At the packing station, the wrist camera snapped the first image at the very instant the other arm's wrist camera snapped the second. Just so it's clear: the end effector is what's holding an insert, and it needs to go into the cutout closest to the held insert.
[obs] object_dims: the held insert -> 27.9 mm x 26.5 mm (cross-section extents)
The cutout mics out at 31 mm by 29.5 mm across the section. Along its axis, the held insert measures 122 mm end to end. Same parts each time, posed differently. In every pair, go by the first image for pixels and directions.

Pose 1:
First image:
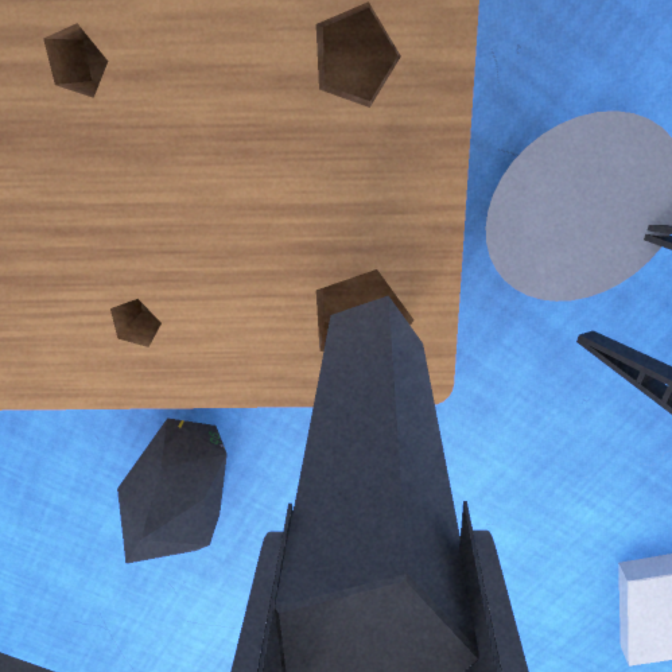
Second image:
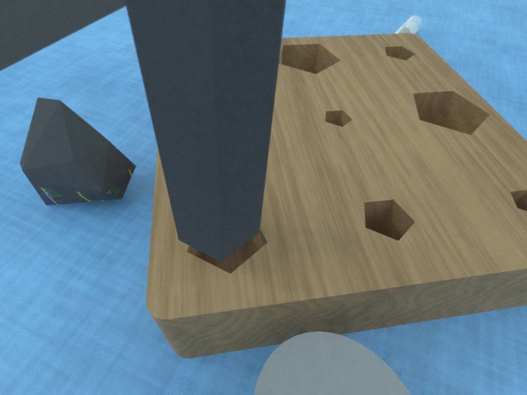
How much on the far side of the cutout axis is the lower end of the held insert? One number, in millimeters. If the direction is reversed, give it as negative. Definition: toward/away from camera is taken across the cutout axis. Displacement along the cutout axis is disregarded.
2

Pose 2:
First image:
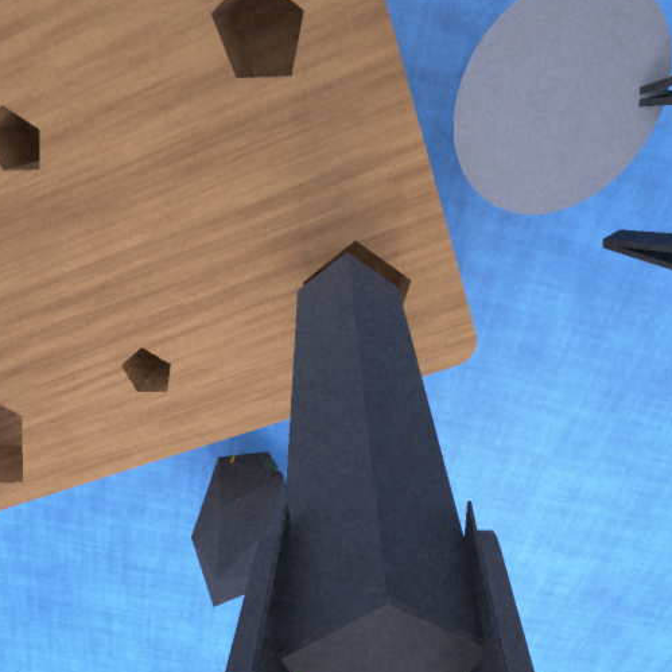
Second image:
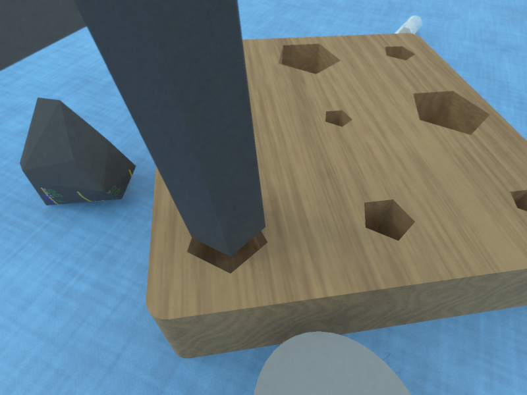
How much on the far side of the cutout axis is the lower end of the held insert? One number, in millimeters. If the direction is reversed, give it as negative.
0

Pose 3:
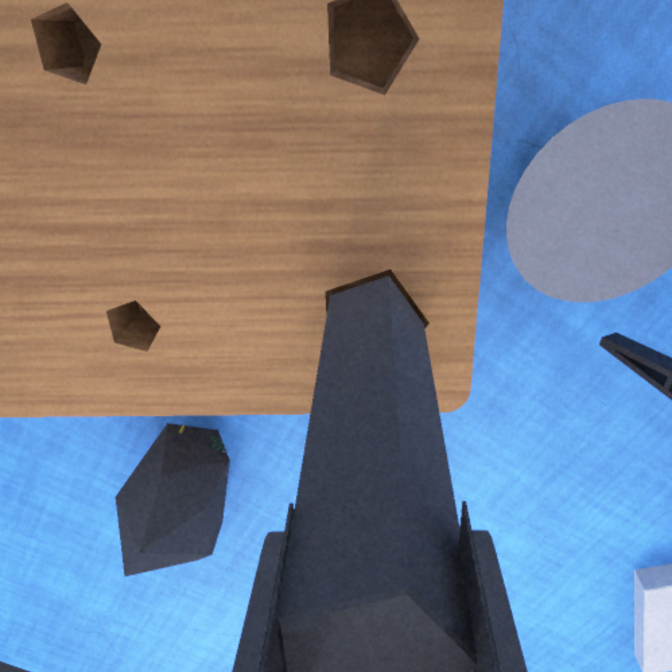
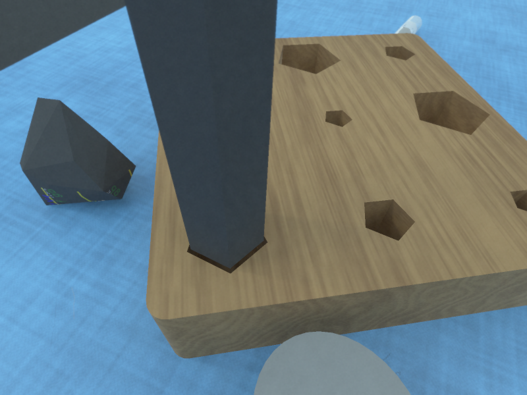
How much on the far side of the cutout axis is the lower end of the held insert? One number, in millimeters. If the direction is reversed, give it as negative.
0

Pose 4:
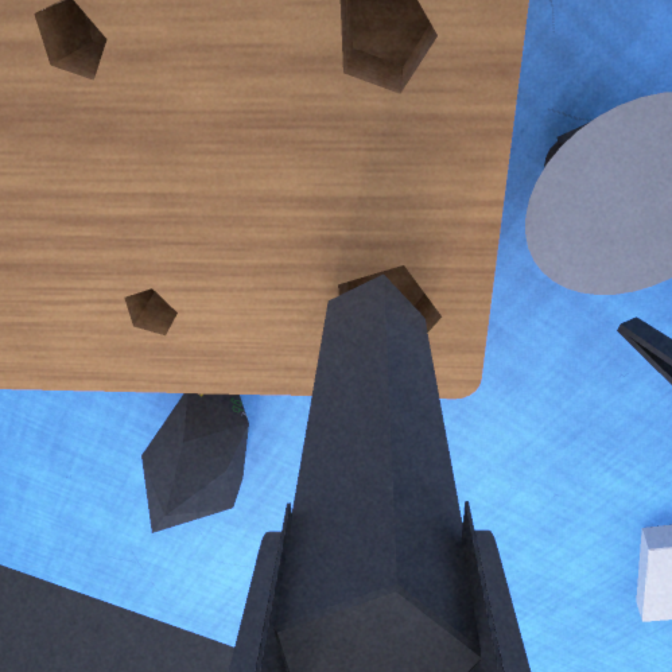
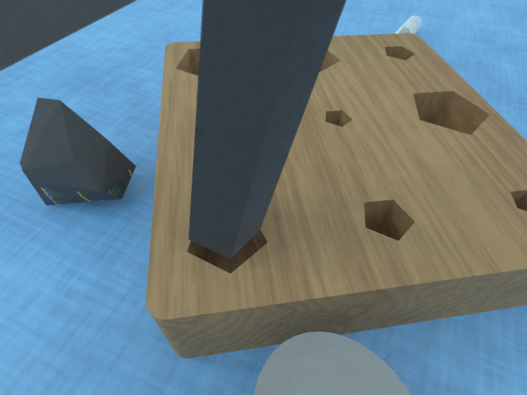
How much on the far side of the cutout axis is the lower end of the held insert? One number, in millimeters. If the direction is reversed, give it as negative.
1
